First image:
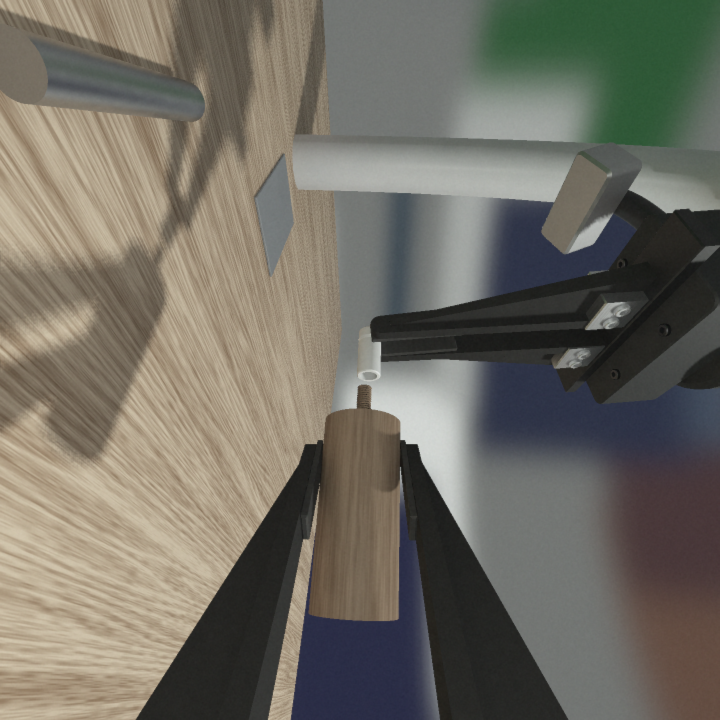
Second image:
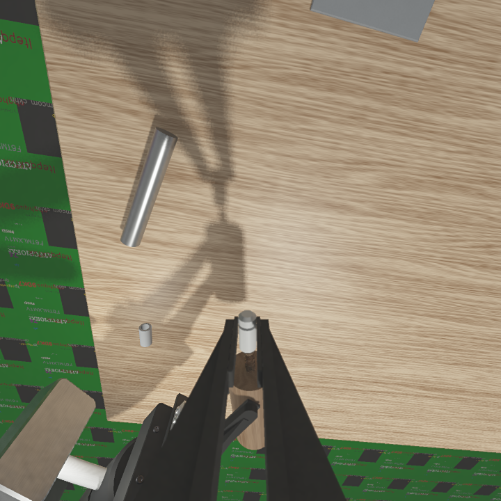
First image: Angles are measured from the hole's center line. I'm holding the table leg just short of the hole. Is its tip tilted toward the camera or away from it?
Toward the camera.

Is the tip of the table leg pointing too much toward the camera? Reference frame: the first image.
Yes

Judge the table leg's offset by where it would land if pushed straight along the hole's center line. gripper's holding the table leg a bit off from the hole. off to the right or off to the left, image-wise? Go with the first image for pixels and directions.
to the left

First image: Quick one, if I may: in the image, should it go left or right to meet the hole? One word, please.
right
